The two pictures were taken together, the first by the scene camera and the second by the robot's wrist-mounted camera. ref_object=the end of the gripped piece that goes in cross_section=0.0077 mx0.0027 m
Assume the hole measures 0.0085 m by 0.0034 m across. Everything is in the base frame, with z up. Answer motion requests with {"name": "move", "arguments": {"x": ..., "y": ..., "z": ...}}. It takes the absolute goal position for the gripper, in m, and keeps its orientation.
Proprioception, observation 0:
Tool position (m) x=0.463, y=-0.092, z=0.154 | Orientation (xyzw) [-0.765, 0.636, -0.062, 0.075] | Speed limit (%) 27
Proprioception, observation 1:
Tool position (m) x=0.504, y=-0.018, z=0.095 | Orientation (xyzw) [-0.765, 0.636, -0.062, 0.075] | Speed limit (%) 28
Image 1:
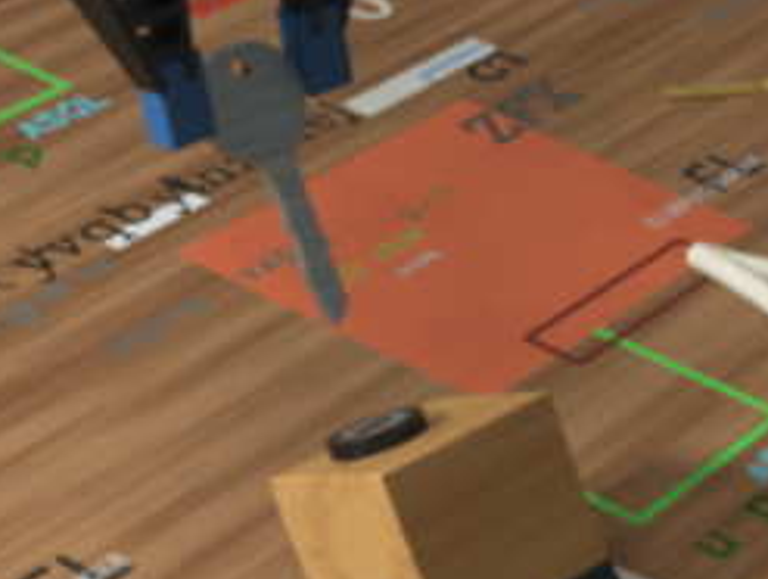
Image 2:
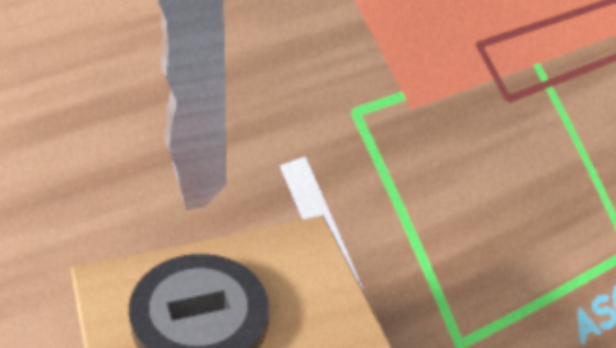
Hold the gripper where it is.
{"name": "move", "arguments": {"x": 0.504, "y": -0.018, "z": 0.095}}
